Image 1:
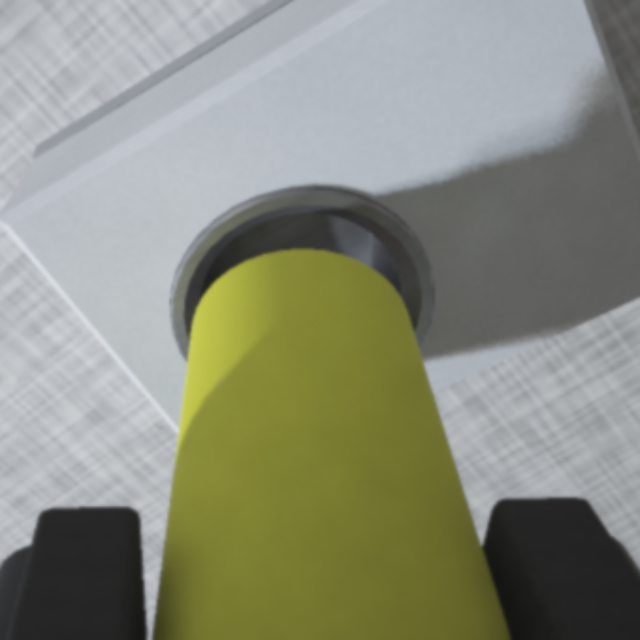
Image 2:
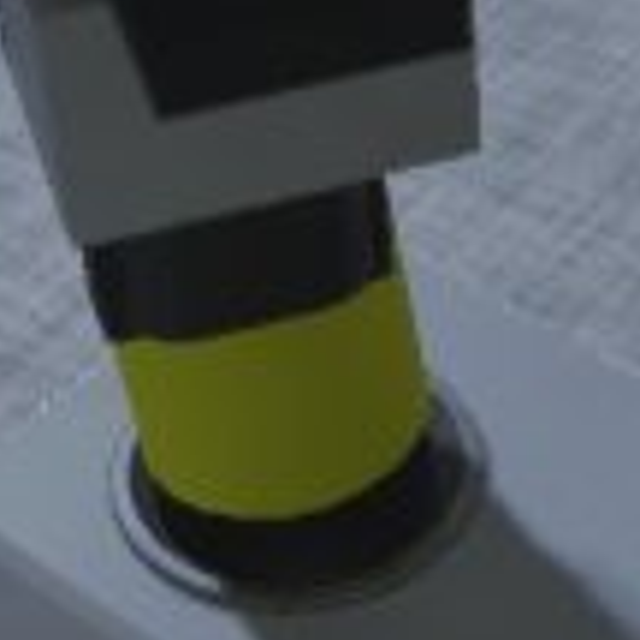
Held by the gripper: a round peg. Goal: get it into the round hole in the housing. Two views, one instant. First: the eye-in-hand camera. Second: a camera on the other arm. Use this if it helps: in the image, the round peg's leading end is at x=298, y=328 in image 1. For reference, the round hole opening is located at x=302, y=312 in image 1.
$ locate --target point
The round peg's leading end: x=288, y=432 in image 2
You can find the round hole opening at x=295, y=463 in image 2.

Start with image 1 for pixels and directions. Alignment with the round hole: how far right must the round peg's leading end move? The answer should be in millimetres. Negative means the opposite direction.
+0.9

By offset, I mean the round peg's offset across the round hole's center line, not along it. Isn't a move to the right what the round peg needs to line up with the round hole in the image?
Yes

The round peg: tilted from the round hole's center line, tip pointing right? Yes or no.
Yes

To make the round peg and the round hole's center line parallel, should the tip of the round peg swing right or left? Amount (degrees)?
6° left

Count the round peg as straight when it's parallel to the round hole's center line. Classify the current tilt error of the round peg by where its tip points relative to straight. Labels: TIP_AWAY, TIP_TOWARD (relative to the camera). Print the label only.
TIP_TOWARD

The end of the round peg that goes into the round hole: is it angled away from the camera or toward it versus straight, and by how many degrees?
Toward the camera, 4°
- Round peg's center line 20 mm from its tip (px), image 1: x=310, y=466
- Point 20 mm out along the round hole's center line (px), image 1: x=332, y=428
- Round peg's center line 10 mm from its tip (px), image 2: x=267, y=346
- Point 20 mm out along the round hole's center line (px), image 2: x=277, y=294
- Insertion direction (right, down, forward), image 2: [0.15, 0.68, 0.71]
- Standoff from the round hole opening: 3.1 mm
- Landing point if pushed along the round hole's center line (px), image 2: x=291, y=456
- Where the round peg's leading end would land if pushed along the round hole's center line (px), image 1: x=295, y=314

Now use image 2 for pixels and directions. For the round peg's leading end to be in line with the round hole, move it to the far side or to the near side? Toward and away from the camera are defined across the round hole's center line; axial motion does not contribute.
Near side

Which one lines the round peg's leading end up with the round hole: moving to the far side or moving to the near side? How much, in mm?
0.9 mm to the near side

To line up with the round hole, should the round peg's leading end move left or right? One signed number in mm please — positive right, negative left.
+0.3
